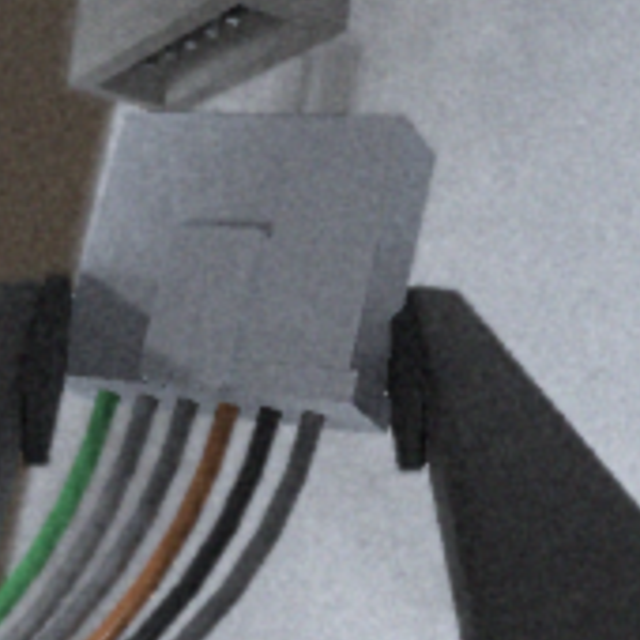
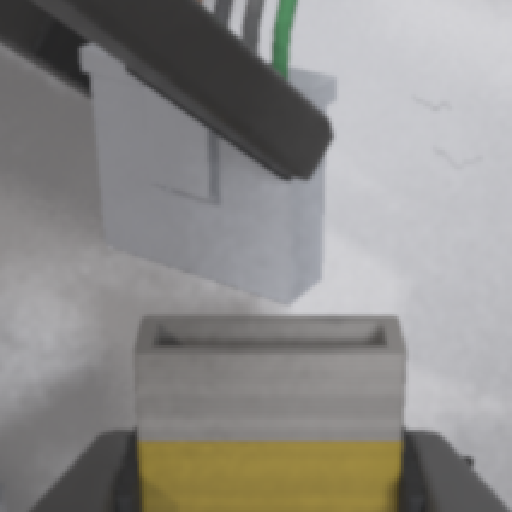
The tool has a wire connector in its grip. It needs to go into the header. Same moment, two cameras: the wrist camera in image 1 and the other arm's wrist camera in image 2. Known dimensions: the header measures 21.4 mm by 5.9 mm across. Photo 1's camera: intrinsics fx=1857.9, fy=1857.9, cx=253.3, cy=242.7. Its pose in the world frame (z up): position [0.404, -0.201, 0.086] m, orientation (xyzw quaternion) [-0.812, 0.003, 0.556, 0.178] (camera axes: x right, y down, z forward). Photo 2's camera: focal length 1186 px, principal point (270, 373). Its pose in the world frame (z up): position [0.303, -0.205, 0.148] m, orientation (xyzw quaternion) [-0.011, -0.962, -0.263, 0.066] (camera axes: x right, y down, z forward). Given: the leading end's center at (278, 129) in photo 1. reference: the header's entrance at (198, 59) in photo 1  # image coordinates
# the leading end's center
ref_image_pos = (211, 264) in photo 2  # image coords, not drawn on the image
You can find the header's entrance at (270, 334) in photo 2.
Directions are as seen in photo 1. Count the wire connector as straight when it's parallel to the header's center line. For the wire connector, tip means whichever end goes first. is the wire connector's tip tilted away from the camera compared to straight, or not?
yes
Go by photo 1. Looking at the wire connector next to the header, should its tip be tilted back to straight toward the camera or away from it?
Its tip should be tilted back toward the camera.
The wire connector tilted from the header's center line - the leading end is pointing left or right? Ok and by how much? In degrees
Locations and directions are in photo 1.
right, 8°
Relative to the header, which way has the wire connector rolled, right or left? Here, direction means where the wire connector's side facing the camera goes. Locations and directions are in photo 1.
right
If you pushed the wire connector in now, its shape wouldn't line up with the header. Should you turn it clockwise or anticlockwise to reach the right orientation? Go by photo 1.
Turn it anticlockwise.
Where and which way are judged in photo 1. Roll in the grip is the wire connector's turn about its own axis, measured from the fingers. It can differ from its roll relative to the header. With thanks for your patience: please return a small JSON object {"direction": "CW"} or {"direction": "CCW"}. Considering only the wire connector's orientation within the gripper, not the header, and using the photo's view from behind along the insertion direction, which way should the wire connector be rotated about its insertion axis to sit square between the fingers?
{"direction": "CW"}
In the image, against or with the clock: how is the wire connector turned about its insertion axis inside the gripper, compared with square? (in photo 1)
against the clock
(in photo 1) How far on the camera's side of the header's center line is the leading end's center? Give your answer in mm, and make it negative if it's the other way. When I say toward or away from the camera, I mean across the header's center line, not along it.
3
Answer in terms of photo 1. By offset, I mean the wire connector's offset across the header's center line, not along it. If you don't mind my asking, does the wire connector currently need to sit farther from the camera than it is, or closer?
farther
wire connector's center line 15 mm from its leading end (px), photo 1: (225, 339)
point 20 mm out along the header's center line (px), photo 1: (165, 341)
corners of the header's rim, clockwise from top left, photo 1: (94, 87), (238, 3), (316, 28), (164, 107)
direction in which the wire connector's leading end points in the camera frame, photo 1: [0.23, -0.92, 0.33]
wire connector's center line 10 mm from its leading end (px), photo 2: (207, 165)
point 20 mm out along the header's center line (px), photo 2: (270, 118)
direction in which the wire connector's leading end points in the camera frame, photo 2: [0.00, 0.83, 0.56]
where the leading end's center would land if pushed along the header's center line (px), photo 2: (212, 318)
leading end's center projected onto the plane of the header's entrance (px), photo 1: (286, 53)
